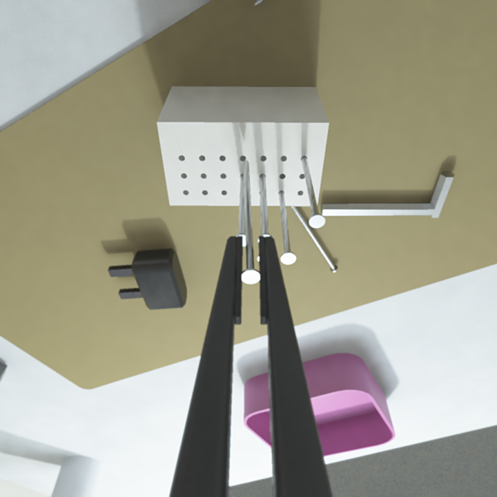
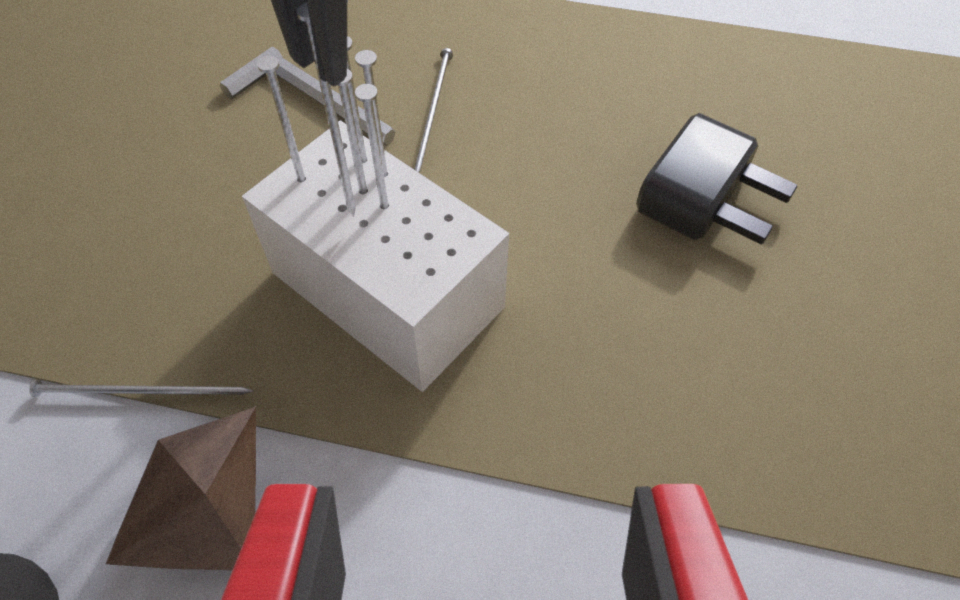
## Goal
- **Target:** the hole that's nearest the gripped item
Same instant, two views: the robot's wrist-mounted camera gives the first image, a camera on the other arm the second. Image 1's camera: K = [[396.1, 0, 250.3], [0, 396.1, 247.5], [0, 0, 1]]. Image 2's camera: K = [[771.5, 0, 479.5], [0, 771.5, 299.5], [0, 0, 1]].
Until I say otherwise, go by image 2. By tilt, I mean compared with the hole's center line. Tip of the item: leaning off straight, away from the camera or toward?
Toward
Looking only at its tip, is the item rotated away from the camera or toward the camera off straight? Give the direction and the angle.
Toward the camera, 2°
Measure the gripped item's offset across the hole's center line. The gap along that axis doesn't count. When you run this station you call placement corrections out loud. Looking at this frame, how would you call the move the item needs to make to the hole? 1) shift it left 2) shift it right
2
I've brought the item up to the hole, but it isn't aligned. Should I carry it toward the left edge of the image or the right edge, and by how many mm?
The right edge, 2.5 mm
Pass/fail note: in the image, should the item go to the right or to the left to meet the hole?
To the right
